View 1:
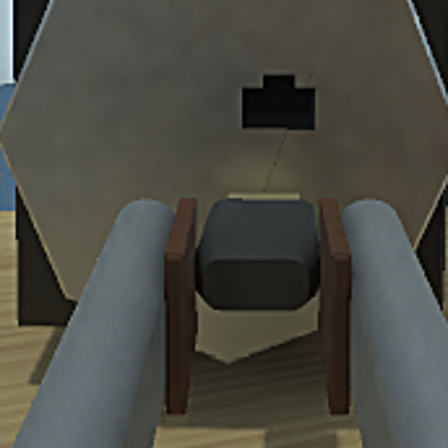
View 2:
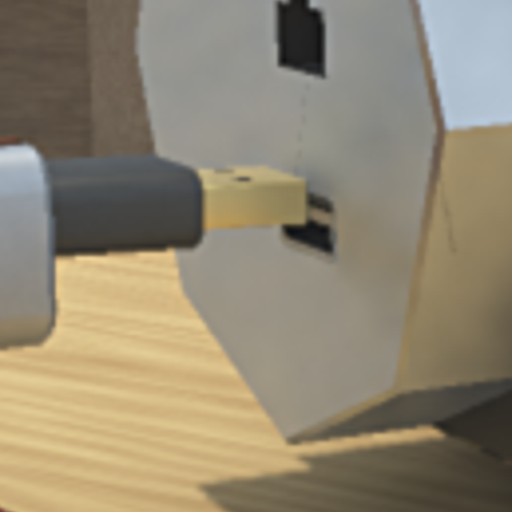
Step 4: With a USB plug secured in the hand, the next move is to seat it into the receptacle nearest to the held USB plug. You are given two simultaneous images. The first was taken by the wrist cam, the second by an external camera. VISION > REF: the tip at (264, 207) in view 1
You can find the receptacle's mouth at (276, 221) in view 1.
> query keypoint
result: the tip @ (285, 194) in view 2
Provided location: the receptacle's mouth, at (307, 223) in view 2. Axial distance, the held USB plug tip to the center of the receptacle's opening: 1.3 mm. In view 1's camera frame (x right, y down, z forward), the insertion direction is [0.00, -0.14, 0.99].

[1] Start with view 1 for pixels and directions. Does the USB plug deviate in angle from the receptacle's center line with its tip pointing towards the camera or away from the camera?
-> away
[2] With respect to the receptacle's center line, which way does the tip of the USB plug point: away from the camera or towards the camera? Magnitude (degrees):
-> 2° away
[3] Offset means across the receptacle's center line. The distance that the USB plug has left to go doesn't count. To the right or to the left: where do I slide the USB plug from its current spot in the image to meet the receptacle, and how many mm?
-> To the right, 1.9 mm
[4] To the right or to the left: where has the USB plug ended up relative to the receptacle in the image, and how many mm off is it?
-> To the left, 1.9 mm
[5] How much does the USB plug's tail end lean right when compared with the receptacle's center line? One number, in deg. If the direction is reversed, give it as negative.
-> -2
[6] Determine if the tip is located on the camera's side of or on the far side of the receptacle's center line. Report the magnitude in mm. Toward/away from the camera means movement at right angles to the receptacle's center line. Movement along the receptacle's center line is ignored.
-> 3.0 mm to the camera's side
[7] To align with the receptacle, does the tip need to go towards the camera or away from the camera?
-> away
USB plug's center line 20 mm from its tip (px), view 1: (261, 237)
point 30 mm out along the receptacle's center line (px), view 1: (280, 279)
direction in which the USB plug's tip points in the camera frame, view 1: [0.03, -0.11, 0.99]
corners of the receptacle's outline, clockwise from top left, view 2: (281, 191), (331, 208), (333, 255), (283, 236)
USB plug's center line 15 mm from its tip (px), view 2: (149, 202)
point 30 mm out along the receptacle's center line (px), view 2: (34, 253)
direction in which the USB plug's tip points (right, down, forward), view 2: [0.95, -0.02, 0.32]
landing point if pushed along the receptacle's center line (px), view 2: (297, 193)
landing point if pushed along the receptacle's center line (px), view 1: (264, 205)
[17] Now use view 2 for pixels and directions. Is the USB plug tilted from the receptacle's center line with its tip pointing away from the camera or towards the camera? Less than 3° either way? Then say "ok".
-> ok
